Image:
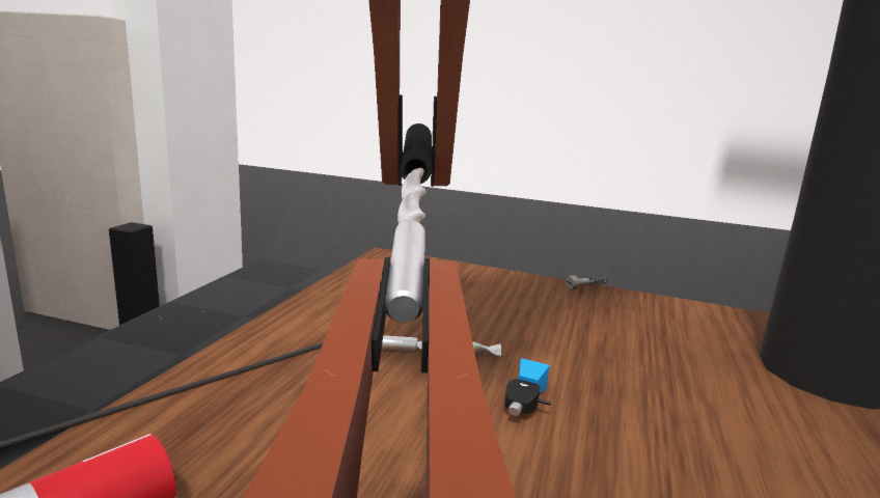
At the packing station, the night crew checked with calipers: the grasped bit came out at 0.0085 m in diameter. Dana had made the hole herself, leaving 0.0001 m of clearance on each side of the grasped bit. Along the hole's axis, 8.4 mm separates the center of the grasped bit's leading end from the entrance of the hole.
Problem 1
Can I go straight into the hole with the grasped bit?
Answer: Yes. It's lined up and straight, so push it straight in.

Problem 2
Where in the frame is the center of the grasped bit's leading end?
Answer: (415, 176)

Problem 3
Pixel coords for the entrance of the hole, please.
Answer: (415, 169)

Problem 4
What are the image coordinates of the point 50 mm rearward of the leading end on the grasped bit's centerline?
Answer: (410, 233)

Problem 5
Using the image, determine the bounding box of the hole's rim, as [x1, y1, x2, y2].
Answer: [404, 158, 427, 180]

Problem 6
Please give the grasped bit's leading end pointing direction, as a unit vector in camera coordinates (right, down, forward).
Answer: [-0.01, -0.44, 0.90]

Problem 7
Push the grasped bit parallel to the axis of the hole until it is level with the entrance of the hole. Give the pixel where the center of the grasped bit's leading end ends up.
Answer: (415, 169)
